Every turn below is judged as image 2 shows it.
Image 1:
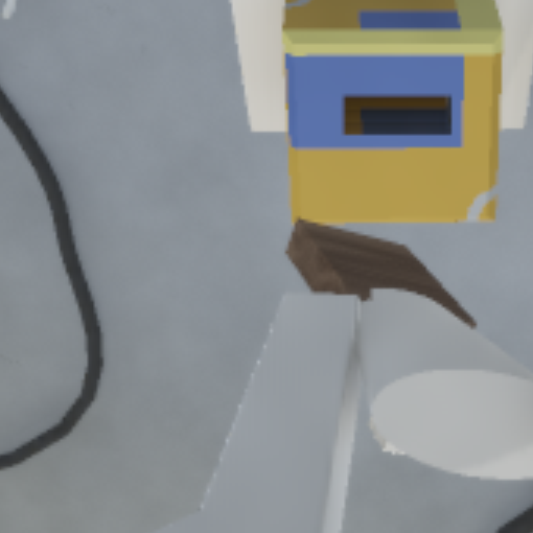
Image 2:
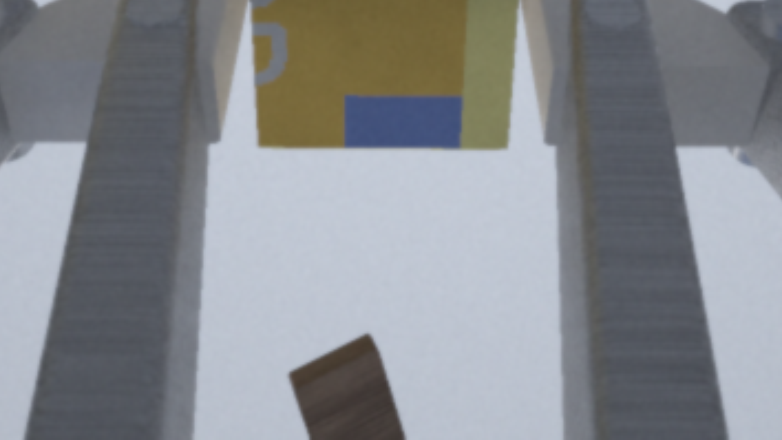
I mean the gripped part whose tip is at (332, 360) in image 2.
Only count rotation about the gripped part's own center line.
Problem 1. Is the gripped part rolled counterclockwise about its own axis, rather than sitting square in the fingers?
Yes
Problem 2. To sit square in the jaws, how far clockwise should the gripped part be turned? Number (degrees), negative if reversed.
19
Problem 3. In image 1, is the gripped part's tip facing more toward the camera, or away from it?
Away
